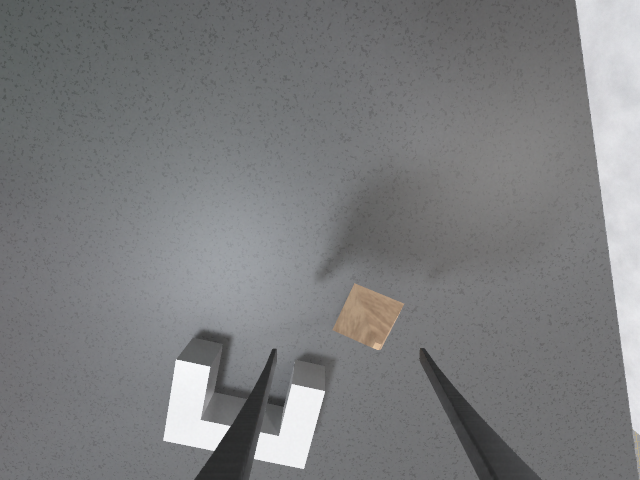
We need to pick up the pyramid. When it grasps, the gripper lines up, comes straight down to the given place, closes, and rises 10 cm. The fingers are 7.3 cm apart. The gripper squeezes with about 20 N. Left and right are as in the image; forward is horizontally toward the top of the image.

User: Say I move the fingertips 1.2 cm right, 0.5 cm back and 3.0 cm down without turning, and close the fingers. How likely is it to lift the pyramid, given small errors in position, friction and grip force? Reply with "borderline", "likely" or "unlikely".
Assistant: unlikely
